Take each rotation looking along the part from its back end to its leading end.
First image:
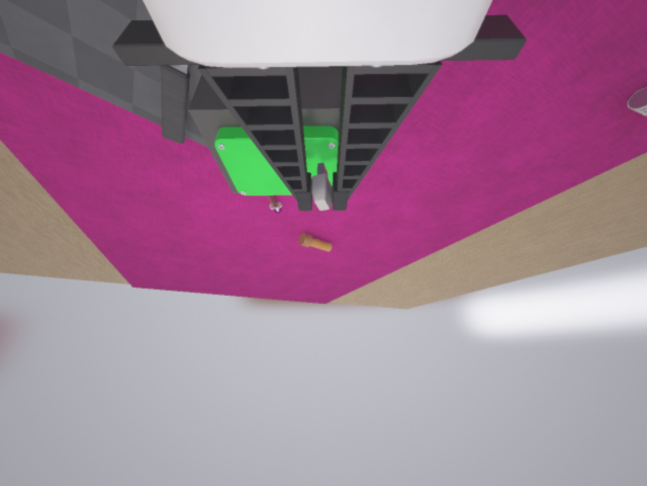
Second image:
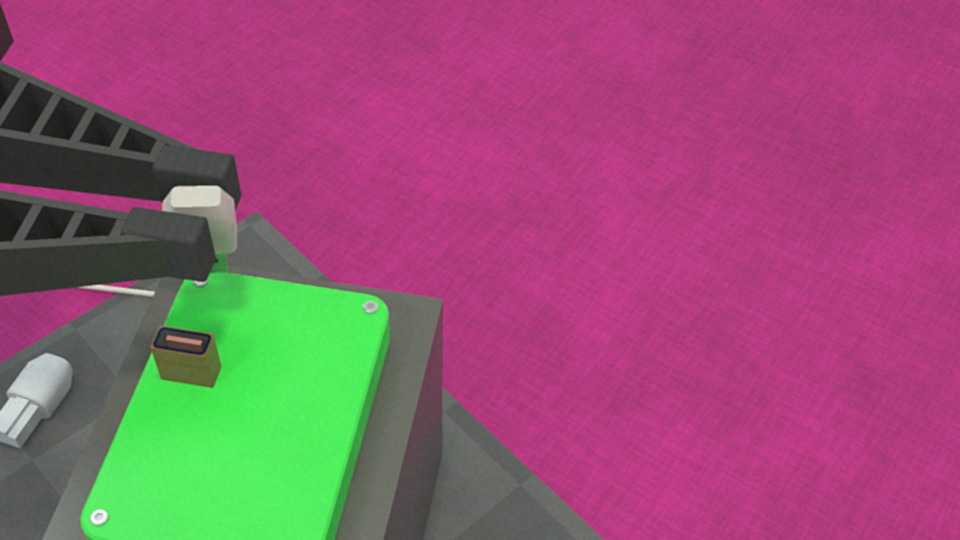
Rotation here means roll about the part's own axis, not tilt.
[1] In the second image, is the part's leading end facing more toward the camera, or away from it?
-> away
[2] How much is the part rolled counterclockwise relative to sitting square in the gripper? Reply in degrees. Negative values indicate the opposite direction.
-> 16
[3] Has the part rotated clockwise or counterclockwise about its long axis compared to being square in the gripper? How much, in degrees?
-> 16° counterclockwise
